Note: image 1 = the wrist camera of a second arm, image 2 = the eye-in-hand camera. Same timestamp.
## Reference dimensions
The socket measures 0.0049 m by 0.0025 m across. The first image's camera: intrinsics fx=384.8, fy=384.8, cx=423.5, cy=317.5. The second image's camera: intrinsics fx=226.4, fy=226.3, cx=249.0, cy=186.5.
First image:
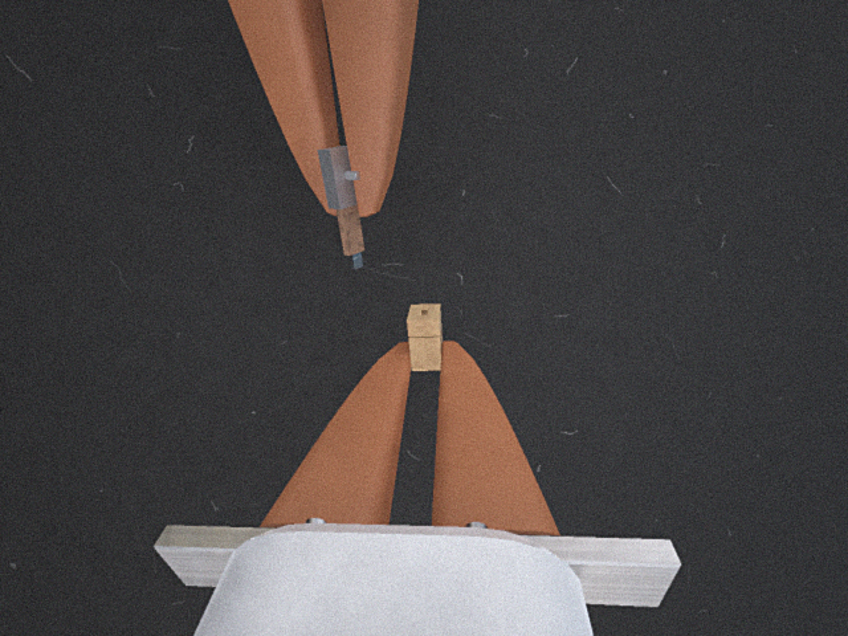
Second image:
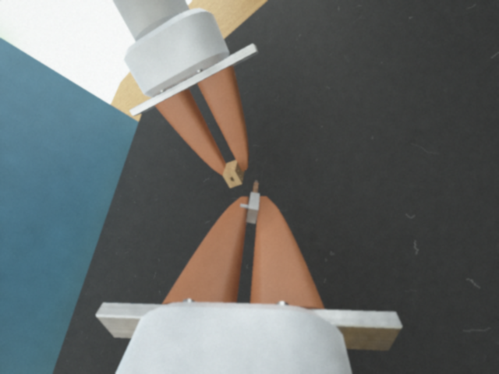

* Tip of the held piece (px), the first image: (357, 267)
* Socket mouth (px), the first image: (424, 311)
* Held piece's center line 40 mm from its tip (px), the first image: (338, 157)
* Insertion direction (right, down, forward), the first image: [0.07, 0.89, 0.44]
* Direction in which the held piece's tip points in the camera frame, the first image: [0.08, 0.88, 0.47]
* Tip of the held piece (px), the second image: (256, 182)
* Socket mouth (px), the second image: (232, 179)
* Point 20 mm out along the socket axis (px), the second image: (229, 192)
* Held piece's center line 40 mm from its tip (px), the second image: (252, 213)
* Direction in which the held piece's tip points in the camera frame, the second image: [0.08, -0.52, 0.85]
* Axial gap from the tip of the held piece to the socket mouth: 20.0 mm
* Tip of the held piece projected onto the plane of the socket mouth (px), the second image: (257, 170)
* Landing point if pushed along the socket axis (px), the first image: (364, 313)
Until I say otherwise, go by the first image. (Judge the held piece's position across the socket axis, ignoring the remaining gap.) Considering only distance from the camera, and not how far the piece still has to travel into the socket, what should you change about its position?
Move it closer to the camera
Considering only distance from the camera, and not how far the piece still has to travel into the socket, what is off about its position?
It is too far from the camera
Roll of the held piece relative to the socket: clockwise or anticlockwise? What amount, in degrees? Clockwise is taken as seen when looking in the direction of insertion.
Unclear from this view: probably between 72.0° clockwise and 21.0° clockwise. I'd look again from closer, or from another side.
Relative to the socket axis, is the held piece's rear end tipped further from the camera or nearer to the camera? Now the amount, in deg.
Nearer, 1.8°
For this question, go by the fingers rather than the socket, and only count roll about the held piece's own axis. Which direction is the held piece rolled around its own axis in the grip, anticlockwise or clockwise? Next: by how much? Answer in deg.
Unclear from this view: somewhere between 27.0° clockwise and 24.0° anticlockwise. A closer look or another angle would help.
